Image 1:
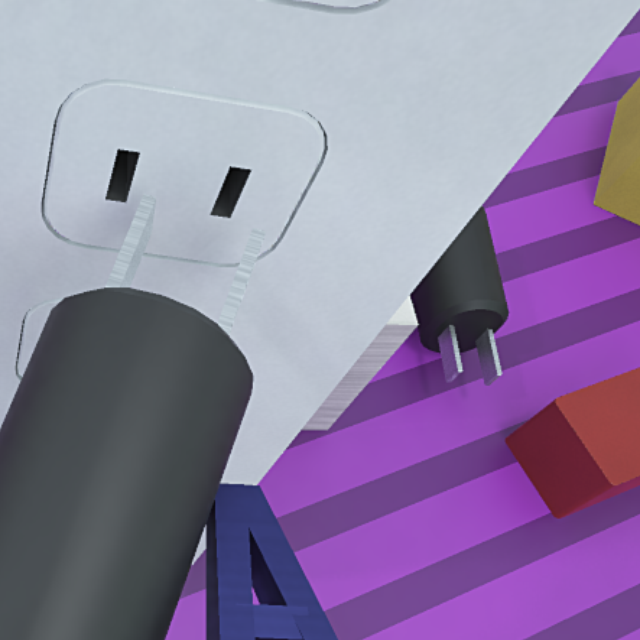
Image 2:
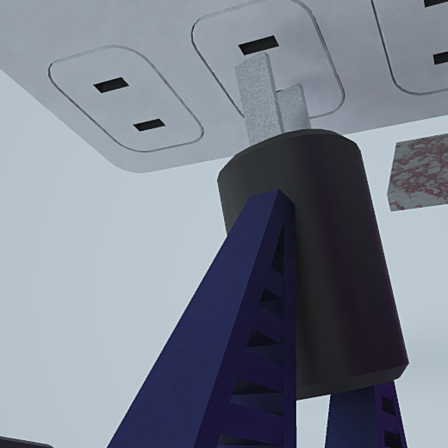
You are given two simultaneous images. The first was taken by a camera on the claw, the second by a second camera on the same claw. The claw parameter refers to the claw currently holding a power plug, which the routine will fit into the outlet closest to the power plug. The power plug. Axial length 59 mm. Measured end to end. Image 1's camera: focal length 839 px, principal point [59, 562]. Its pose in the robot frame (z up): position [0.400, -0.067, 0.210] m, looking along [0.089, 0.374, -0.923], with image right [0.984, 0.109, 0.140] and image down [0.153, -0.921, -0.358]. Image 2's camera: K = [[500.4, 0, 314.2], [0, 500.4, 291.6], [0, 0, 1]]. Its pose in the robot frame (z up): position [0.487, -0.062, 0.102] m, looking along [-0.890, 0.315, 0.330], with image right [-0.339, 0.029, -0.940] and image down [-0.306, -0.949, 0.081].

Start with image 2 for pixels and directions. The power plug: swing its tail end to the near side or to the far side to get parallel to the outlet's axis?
Near side
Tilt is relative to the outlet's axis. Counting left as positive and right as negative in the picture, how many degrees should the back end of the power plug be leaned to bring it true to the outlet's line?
16°
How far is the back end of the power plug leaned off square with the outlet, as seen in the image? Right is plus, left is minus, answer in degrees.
16°
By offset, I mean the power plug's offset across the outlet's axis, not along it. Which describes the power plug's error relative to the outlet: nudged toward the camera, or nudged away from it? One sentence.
It's nudged toward the camera.
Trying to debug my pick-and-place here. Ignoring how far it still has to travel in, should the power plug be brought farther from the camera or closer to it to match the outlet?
Farther
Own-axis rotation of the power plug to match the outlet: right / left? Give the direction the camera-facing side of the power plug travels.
Right
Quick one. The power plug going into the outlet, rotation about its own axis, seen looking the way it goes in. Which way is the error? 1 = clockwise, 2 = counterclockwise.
2
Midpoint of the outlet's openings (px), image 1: [176, 185]
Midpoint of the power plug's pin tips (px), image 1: [201, 228]
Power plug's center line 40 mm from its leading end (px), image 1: [78, 543]
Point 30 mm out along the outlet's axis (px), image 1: [177, 411]
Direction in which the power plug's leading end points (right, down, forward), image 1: [0.36, -0.90, 0.23]
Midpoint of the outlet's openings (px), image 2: [272, 71]
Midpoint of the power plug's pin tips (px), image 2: [269, 75]
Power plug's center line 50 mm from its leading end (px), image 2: [323, 338]
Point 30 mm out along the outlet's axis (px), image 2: [258, 202]
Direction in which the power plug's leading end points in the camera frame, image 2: [-0.20, -0.97, 0.15]
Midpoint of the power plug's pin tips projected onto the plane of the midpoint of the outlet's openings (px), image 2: [271, 56]
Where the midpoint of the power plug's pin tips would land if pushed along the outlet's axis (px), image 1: [200, 197]
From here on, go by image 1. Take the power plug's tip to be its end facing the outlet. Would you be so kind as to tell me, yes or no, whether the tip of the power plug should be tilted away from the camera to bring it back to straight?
Yes
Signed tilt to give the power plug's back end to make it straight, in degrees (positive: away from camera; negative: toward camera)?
-4°
